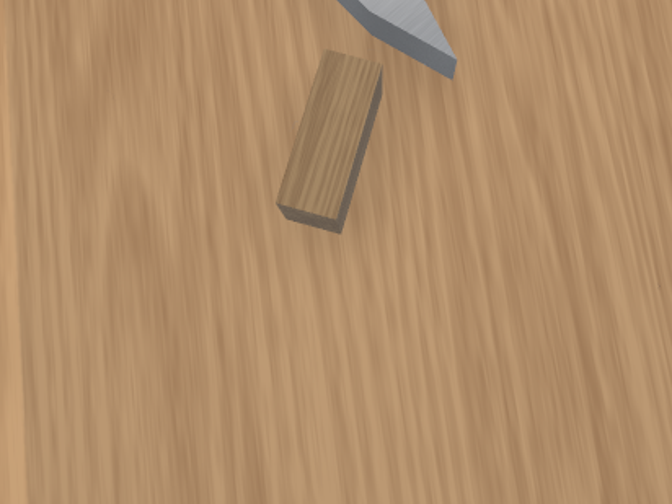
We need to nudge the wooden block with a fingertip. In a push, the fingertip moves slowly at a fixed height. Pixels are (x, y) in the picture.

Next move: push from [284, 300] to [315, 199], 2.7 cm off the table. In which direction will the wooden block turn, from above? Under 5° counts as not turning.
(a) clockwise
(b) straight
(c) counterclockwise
b
